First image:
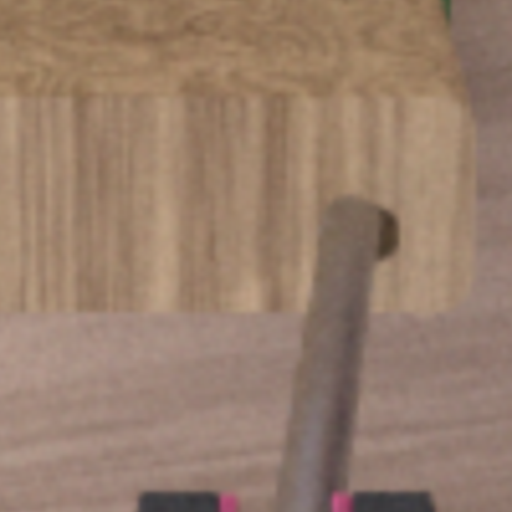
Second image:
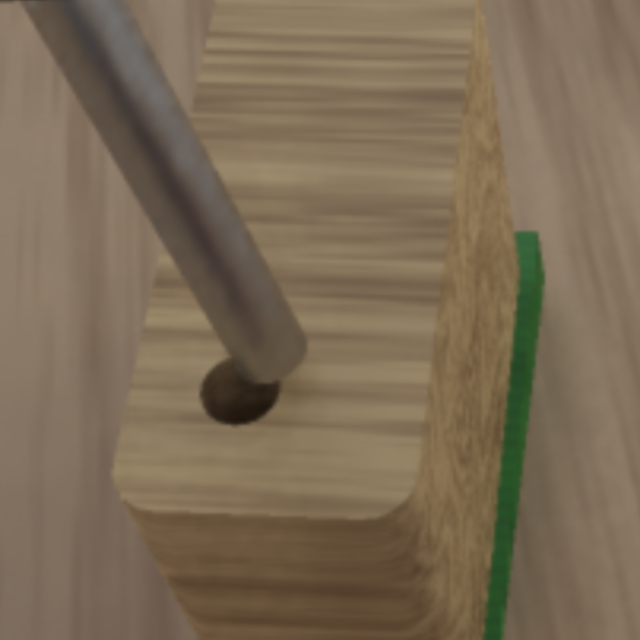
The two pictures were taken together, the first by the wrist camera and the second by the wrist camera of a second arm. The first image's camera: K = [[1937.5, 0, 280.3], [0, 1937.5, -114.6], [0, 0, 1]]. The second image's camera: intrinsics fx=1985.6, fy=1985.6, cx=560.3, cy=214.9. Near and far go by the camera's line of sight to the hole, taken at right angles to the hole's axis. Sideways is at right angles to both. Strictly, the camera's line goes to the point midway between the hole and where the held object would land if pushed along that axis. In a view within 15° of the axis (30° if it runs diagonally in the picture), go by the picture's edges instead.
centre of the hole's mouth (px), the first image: (369, 234)
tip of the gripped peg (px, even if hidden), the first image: (352, 215)
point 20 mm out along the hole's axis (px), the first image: (378, 316)
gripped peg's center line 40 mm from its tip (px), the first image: (315, 466)
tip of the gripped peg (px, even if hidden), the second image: (275, 359)
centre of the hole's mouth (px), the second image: (240, 389)
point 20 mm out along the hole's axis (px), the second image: (189, 260)
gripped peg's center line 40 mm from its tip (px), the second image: (80, 13)
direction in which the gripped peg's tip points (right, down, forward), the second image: [0.23, 0.65, 0.72]
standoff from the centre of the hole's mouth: 2 mm
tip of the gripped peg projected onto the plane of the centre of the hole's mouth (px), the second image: (279, 370)
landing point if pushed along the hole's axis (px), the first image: (351, 208)
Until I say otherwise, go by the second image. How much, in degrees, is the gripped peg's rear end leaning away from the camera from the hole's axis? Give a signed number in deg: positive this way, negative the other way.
10.8
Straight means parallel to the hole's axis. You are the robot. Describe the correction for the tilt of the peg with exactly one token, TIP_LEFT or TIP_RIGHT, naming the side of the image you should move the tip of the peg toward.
TIP_LEFT
